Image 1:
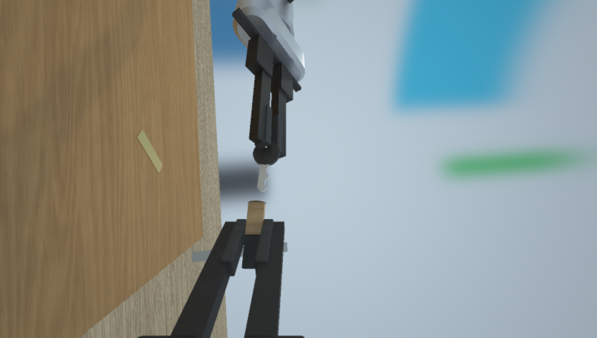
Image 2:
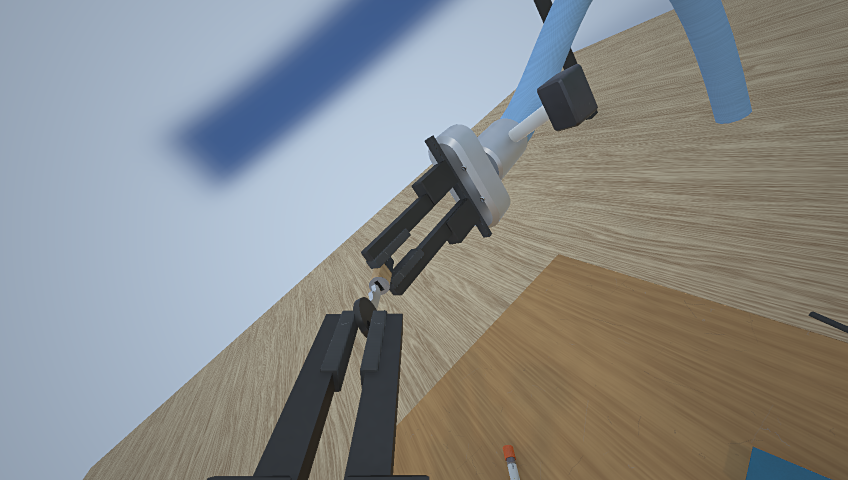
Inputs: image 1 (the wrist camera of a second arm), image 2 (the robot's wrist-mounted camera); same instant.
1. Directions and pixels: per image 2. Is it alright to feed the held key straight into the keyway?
Not yet. Tilt the held key's tail end 3° to the far side, pivoting on its leading end. Turn it 4° counterclockwise, as seen from its tail end. Shift the held key 1.5 mm right and 3.8 mm to the far side. Then push it straight in.
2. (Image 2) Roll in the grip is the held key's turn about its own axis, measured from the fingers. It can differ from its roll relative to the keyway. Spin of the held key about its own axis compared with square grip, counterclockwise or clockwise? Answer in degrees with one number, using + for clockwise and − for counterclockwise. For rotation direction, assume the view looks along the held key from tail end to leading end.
-28
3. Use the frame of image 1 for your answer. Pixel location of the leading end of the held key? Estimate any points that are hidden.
(262, 191)
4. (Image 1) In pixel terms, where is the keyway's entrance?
(257, 203)
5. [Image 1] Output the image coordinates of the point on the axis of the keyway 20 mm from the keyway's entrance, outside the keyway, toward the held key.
(259, 179)
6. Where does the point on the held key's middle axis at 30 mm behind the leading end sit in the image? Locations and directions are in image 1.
(266, 157)
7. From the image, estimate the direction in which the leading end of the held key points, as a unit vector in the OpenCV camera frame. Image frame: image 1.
[-0.04, 0.90, -0.44]
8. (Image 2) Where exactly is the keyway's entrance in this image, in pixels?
(379, 285)
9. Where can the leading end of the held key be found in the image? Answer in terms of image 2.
(376, 287)
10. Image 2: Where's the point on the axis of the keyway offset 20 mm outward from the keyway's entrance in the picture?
(375, 303)
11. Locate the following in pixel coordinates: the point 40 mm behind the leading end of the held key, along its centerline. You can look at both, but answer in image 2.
(366, 325)
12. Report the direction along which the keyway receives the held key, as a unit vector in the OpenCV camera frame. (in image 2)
[0.01, -0.35, 0.94]
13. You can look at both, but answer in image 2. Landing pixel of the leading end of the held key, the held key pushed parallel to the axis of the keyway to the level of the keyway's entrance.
(378, 280)
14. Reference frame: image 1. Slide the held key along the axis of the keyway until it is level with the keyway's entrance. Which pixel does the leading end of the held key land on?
(261, 202)
